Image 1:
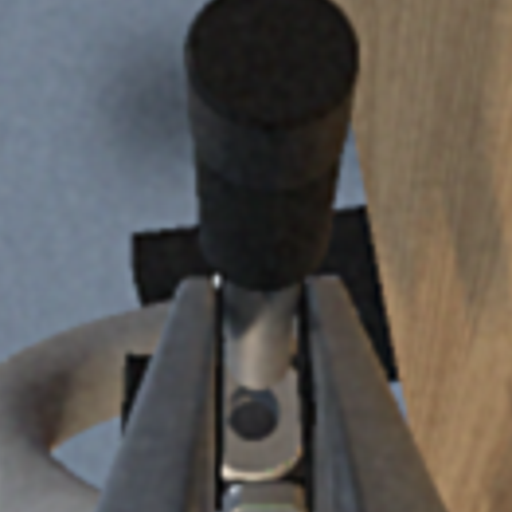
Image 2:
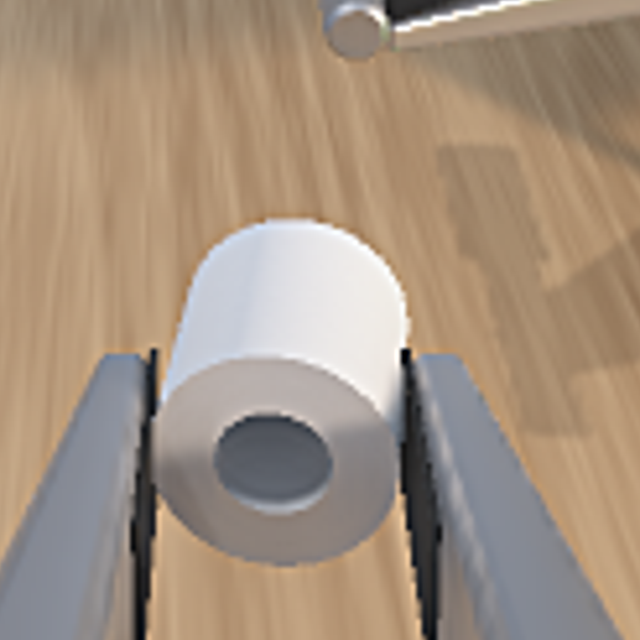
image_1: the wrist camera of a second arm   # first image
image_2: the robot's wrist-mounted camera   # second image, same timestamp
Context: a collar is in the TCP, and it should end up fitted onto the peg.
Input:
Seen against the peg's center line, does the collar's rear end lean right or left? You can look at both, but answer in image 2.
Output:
left
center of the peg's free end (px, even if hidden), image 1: (258,358)
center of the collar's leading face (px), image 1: (253,412)
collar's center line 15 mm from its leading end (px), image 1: (252,423)
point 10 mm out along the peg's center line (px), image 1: (257,382)
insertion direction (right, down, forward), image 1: [0.00, -0.58, -0.81]
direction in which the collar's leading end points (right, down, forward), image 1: [0.00, -0.48, -0.88]
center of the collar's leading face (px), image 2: (297,314)
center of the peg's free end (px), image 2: (356,34)
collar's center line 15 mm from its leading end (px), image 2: (279,424)
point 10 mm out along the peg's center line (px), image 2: (361,70)
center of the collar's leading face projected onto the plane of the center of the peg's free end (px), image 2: (282,34)
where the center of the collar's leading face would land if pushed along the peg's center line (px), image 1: (257,285)
